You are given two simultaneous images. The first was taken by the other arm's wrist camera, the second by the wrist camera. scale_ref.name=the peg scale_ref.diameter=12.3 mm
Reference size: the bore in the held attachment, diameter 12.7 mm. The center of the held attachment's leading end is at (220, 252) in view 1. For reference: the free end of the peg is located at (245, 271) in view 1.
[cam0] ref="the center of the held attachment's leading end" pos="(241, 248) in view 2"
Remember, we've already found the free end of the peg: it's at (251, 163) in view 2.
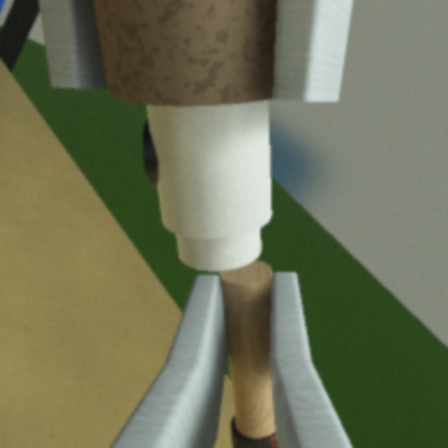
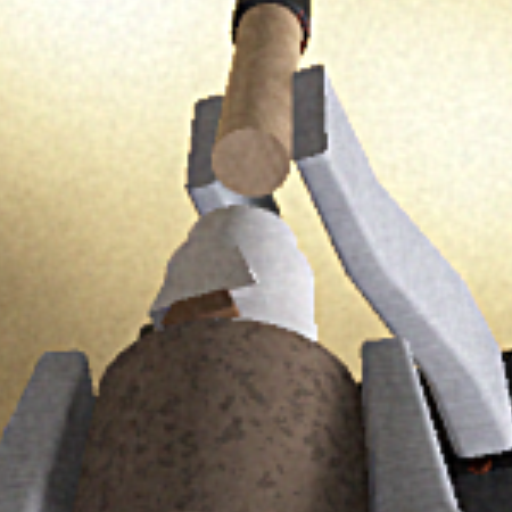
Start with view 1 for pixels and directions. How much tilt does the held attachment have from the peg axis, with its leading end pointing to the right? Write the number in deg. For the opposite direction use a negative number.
-1
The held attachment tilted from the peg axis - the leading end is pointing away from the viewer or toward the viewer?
Away
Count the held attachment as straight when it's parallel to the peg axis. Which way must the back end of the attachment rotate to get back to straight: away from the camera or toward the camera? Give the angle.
Away from the camera, 3°
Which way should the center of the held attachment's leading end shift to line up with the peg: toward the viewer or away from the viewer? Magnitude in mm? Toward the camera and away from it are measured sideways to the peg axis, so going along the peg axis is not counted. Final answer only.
Away, 8.0 mm
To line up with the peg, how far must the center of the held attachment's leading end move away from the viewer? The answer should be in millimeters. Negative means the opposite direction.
+8.0
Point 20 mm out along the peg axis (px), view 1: (239, 190)
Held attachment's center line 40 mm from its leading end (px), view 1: (203, 49)
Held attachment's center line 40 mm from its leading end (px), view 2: (227, 455)
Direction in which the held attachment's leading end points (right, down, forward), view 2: [-0.01, -0.68, 0.73]
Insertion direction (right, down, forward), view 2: [0.03, -0.65, 0.76]
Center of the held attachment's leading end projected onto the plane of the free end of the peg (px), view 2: (246, 214)
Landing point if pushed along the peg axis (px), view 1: (224, 290)
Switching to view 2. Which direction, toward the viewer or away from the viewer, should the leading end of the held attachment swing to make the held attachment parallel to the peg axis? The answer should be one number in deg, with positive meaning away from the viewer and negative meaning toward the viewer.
+1
